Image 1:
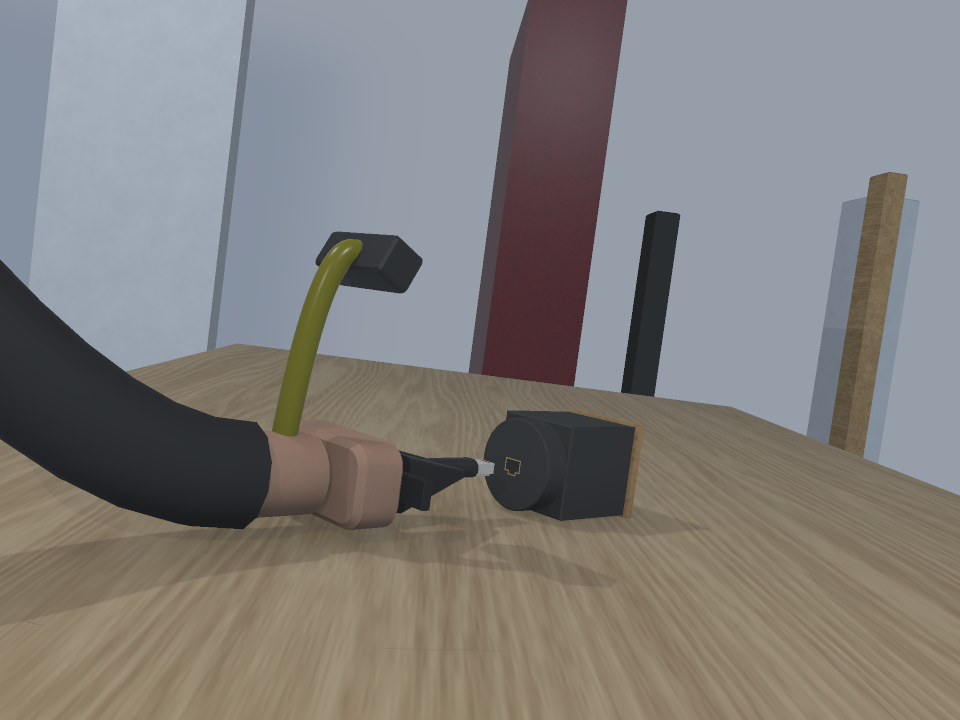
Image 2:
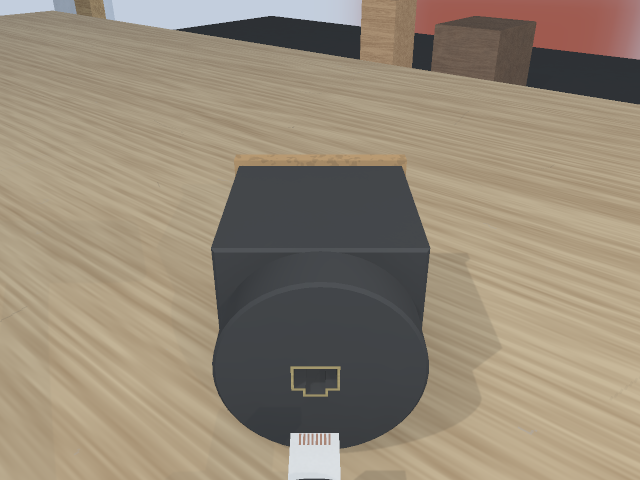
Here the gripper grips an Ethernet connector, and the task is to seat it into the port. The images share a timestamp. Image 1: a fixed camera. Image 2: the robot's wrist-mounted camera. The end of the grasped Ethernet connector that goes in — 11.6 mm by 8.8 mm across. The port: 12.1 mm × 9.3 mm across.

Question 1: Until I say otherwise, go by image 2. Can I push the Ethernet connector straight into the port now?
Yes. It's lined up and straight, so slide it straight in.
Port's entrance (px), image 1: [512, 465]
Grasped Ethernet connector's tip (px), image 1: [487, 466]
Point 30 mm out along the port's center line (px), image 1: [479, 466]
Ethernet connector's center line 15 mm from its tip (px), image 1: [470, 467]
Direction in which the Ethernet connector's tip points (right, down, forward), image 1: [0.73, 0.05, 0.68]
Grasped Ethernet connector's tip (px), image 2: [314, 441]
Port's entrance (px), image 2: [315, 378]
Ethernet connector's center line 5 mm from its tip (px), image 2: [314, 458]
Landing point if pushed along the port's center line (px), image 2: [315, 379]
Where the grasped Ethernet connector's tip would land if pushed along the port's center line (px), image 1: [512, 465]
